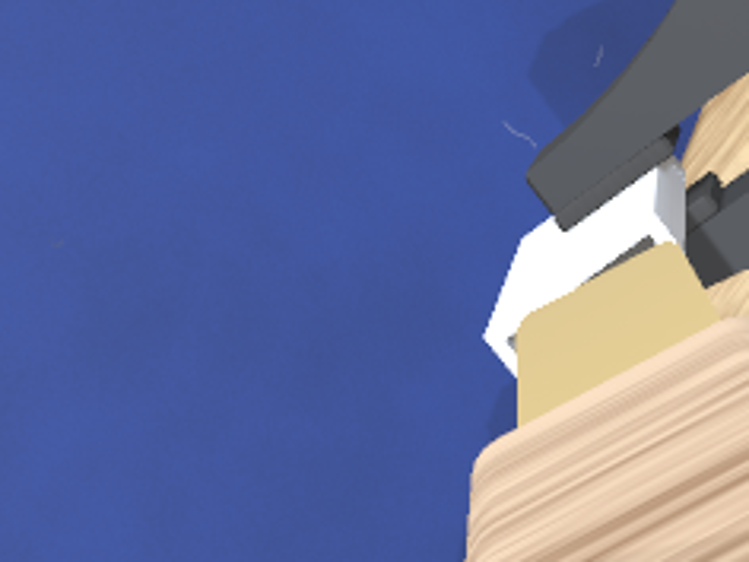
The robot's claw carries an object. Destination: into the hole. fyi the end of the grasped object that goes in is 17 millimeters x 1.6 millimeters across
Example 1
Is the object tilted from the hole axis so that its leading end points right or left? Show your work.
Leading end at (597, 280)
50 mm back along its center line: (625, 386)
If it were straight, that would be at (568, 430)
The difference has a component of 57.8 px right
At about 13.69 px/mm, that's 57.8 / 13.69 = 4.2 mm
Its back end leans asin(4.2 / 50) = 5° that way, so its leading end points left
=> Left
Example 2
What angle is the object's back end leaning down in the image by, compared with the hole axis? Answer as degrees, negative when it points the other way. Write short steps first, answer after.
Leading end at (597, 280)
50 mm back along its center line: (625, 386)
If it were straight, that would be at (568, 430)
The difference has a component of 42.0 px up in the image
At about 13.15 px/mm, that's 42.0 / 13.15 = 3.2 mm
Its back end leans asin(3.2 / 50) = 4° that way, so its leading end points down in the image
=> -4
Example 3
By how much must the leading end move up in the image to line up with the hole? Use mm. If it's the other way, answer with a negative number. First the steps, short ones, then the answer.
Leading end at (597, 280), hole at (583, 296)
Gap along the axis ≈ 3.1 mm
Pushed straight in, it lands at (599, 273)
Its miss has a component of 22.7 px up in the image
Scale that way ≈ 10.0 px/mm
Offset = 22.7 / 10.0 = 2.3 mm
=> -2.3
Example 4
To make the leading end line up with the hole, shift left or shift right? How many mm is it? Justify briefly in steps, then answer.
Leading end at (597, 280), hole at (583, 296)
Gap along the axis ≈ 3.1 mm
Pushed straight in, it lands at (599, 273)
Its miss has a component of 15.8 px right
Scale that way ≈ 10.27 px/mm
Offset = 15.8 / 10.27 = 1.5 mm
=> 1.5 mm left
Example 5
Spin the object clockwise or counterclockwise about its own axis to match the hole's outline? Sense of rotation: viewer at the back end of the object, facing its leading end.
Counterclockwise
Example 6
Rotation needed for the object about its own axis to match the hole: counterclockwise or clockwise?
Counterclockwise
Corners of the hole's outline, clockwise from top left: (504, 340), (649, 232), (664, 252), (519, 359)
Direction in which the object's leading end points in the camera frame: [-0.12, -0.17, 0.98]
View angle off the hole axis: 13°
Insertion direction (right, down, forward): [-0.03, -0.23, 0.97]
